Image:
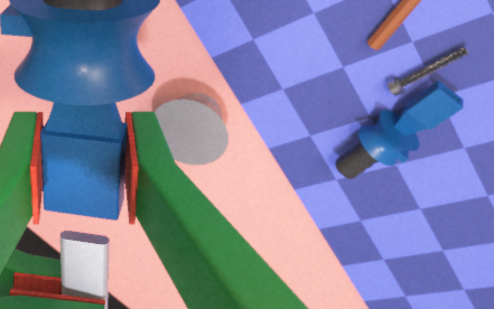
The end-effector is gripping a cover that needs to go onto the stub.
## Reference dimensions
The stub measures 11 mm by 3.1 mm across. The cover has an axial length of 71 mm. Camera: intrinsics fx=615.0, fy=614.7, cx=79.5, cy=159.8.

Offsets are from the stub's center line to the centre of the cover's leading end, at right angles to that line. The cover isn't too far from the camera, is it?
Yes, it is.
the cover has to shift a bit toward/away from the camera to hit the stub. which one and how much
toward, 4 mm
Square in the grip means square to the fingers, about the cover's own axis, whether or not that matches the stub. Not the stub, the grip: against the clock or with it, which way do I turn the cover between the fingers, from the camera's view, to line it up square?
against
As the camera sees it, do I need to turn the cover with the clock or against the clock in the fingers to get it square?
against
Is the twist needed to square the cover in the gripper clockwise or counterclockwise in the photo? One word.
counterclockwise
